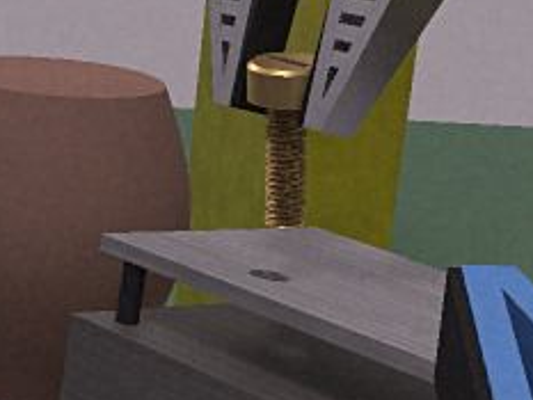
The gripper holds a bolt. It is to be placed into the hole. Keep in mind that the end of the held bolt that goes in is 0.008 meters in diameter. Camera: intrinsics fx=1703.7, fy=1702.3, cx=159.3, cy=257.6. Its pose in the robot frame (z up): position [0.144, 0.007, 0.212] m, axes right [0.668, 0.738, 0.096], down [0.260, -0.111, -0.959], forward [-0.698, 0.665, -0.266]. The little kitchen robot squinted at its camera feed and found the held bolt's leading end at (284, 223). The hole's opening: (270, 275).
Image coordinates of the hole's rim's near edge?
(269, 280)
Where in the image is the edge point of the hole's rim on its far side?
(271, 271)
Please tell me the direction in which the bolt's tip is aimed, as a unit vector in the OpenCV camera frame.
[0.01, 0.93, 0.37]
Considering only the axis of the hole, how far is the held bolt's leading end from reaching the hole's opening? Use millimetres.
10.8 mm
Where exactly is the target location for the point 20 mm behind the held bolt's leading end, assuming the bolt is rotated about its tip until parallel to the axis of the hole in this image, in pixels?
(302, 121)
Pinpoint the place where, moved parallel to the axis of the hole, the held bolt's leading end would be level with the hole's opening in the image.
(275, 276)
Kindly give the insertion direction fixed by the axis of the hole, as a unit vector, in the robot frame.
[0.00, -0.08, -1.00]
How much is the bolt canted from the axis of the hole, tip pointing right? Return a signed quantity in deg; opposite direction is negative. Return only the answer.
8
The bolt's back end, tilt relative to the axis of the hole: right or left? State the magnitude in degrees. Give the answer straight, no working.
8° left
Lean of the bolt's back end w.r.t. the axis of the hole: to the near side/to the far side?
Near side
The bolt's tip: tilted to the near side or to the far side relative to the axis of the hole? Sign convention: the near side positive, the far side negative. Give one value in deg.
-10
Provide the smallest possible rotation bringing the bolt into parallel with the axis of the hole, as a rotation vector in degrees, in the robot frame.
[-13, 0, 0]
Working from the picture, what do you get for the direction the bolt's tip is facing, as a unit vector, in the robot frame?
[-0.01, 0.15, -0.99]
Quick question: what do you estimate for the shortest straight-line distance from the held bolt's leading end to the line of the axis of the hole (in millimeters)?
1.0
